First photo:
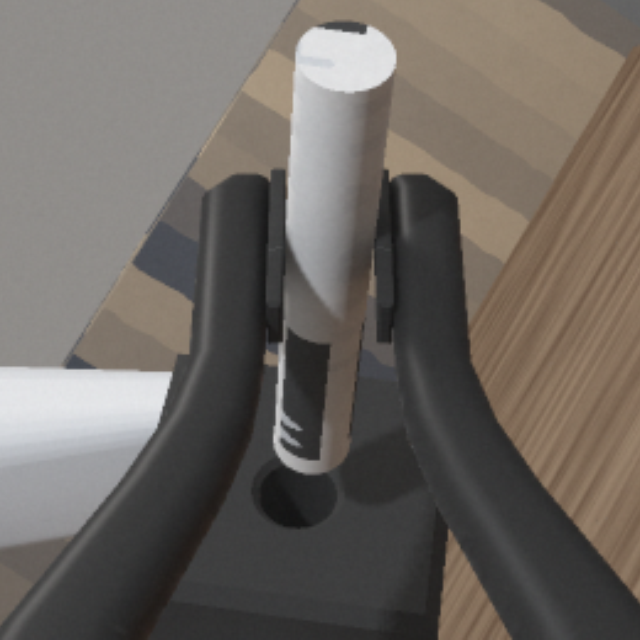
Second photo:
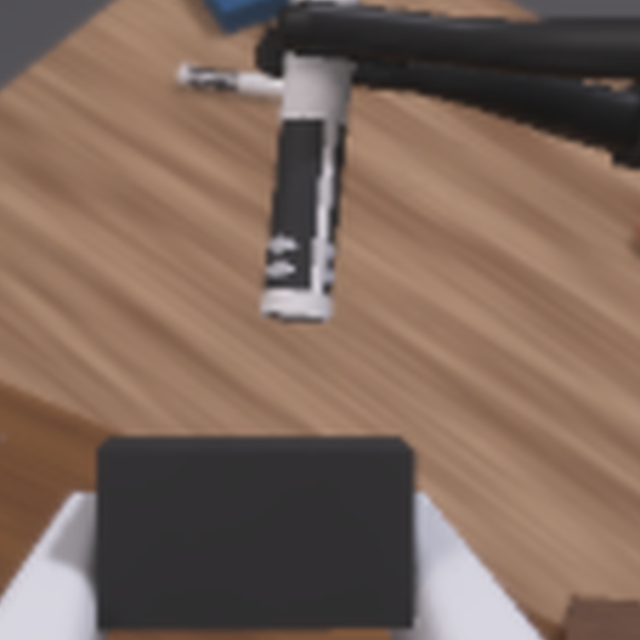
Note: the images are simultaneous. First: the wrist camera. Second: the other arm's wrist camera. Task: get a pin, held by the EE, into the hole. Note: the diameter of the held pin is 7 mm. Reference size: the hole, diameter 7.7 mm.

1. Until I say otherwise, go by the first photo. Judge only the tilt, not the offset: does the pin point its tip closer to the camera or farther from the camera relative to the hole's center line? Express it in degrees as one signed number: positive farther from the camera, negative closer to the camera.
6

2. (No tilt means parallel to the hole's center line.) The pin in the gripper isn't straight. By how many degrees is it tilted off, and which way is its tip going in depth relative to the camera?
6°, tip away from the camera

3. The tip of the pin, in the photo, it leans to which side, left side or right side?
left
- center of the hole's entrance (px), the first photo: (298, 490)
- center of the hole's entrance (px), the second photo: (267, 435)

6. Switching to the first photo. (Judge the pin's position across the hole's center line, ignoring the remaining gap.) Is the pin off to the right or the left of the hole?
It's off to the right.

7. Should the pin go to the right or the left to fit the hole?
It should go to the left.
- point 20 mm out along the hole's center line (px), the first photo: (300, 354)
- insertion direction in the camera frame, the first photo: [-0.02, 0.78, 0.62]
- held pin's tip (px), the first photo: (311, 440)
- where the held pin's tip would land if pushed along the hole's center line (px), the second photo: (295, 435)

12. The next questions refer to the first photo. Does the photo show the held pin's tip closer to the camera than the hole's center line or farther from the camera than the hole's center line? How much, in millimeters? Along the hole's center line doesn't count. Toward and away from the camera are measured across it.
closer, 3.1 mm
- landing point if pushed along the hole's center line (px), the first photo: (309, 517)
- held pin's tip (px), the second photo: (295, 318)
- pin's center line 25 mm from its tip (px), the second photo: (317, 83)
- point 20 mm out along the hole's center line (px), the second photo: (266, 237)

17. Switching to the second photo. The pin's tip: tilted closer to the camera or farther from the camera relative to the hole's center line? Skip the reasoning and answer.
closer

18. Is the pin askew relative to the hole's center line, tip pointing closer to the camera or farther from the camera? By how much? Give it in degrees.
closer, 3 deg

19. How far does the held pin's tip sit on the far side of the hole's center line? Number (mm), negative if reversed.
1.7

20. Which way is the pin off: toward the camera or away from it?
Away from the camera, 1.7 mm.
